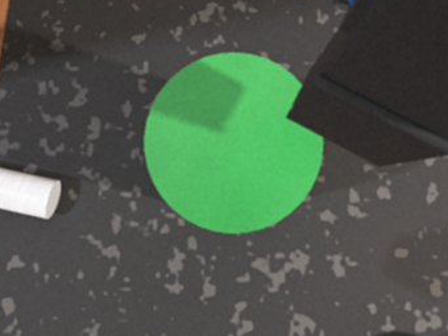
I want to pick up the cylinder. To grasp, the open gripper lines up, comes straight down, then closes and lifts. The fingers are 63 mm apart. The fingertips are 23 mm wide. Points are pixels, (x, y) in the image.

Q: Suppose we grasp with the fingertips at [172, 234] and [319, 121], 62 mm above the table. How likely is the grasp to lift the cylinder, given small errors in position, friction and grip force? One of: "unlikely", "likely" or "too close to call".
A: likely
